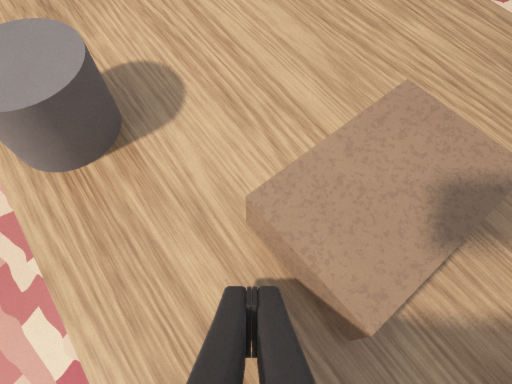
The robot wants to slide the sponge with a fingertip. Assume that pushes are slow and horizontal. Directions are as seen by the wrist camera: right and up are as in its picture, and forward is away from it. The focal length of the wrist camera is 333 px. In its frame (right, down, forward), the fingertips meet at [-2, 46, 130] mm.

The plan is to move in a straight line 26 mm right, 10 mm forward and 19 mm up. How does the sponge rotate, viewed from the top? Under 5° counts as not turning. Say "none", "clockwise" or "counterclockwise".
none

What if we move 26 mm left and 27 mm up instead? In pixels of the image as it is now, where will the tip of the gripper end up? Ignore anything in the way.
[185, 240]

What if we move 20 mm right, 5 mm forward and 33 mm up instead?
[301, 225]

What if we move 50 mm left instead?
[124, 310]

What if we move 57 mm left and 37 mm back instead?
[46, 358]
